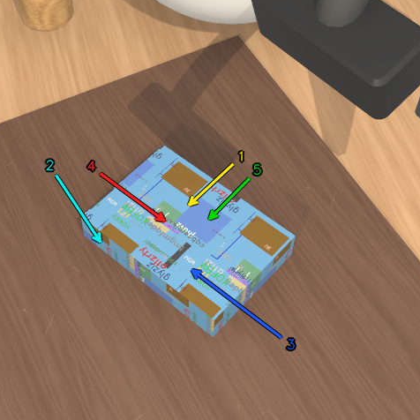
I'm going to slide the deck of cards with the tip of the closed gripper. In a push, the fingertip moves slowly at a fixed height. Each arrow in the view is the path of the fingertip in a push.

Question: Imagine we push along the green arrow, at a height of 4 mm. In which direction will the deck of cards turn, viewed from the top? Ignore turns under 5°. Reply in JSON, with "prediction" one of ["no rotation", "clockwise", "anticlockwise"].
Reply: {"prediction": "no rotation"}
